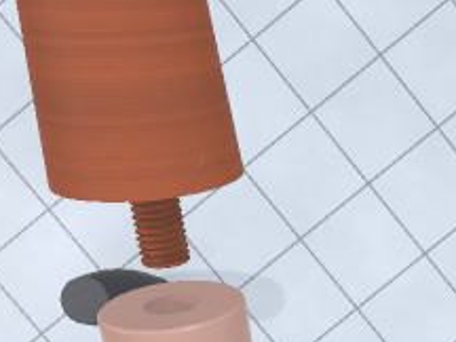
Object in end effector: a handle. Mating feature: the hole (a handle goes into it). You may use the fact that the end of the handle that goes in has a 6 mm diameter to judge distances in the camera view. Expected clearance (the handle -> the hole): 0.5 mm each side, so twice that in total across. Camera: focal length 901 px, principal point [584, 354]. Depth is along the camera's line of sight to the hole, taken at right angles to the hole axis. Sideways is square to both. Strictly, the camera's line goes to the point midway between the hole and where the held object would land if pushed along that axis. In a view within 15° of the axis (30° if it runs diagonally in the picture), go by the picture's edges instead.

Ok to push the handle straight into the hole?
Yes. It's lined up and straight, so push it straight in.
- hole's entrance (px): [172, 303]
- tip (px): [166, 261]
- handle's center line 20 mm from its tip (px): [135, 103]
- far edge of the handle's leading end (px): [165, 254]
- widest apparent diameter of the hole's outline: 58 px
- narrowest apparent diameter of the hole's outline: 19 px
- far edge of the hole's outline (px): [170, 294]
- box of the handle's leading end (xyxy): [142, 253, 190, 269]
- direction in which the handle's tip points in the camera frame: [-0.02, 0.90, 0.43]
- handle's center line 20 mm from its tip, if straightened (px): [135, 103]
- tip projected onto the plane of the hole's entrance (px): [174, 302]
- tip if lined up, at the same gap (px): [164, 262]
